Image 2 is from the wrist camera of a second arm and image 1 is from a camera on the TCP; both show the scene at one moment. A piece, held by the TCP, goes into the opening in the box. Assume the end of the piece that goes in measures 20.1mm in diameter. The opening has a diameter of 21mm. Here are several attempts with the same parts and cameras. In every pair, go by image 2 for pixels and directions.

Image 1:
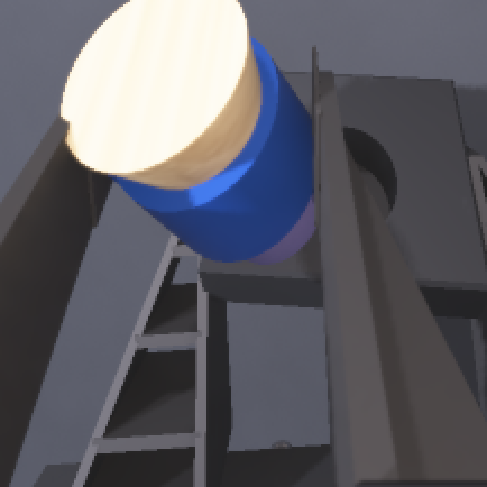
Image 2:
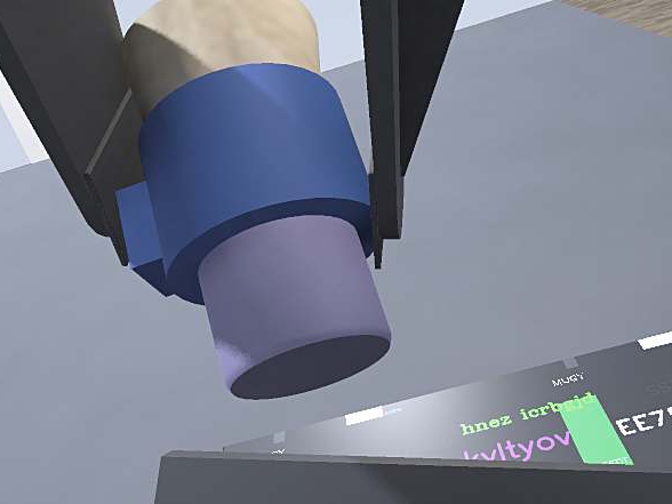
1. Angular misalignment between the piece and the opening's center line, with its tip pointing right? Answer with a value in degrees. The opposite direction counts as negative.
20.0

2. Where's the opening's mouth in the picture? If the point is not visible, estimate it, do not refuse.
[434, 477]

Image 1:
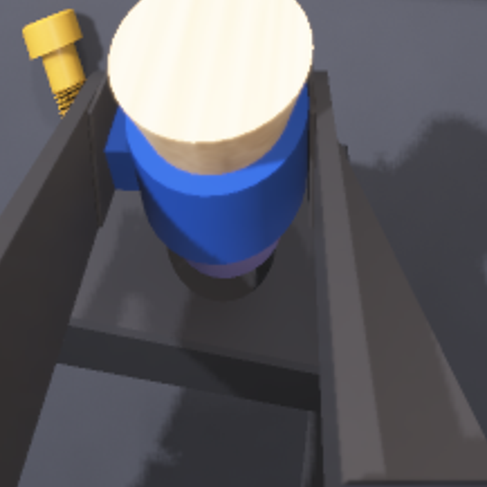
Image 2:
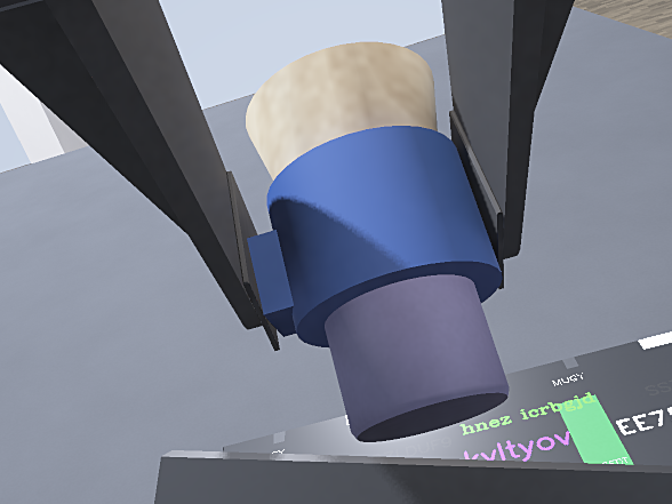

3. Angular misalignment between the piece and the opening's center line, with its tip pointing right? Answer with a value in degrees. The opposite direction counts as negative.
17.3

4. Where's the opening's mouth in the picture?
[434, 477]
